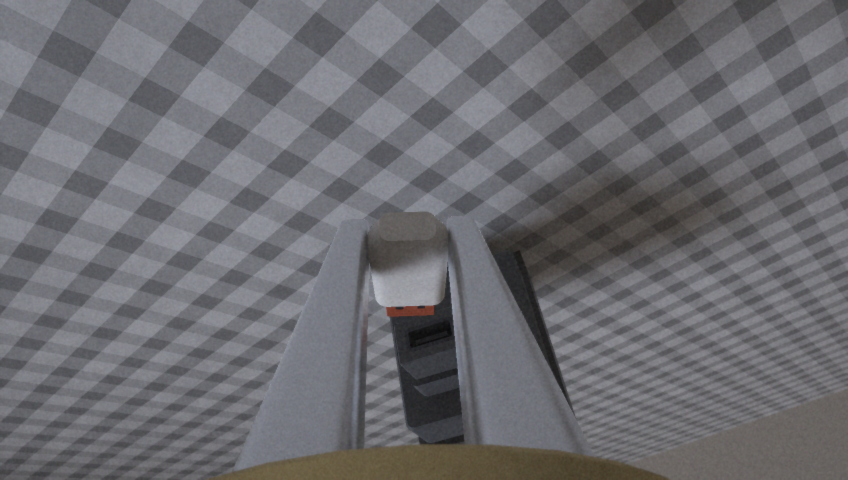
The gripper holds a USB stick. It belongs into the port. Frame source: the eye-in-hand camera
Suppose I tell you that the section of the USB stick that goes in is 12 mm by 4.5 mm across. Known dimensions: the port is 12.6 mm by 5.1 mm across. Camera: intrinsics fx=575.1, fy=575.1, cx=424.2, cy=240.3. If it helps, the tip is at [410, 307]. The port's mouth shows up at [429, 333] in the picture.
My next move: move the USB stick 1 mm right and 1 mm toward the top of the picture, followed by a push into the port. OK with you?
No. That move goes the wrong way. Tilt the USB stick's back end 19° left and 3° toward the top of the picture, pivoting on its tip. Roll it 8° counterclockwise, as seen from its back end. Shift the USB stick 1 mm left and 1 mm toward the top of the picture. Then slide it straight in.

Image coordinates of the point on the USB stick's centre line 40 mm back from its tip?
[407, 228]

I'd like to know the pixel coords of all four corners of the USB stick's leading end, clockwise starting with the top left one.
[386, 300], [433, 299], [434, 315], [386, 317]

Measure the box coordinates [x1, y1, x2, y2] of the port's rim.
[407, 319, 452, 348]

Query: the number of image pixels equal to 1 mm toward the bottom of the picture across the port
3.3

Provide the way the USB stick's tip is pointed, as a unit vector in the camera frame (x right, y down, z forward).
[-0.01, 0.49, 0.87]

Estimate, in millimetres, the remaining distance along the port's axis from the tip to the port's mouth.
19 mm

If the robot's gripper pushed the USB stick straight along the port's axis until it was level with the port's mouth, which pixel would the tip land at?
[433, 336]

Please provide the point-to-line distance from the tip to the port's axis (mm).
1 mm
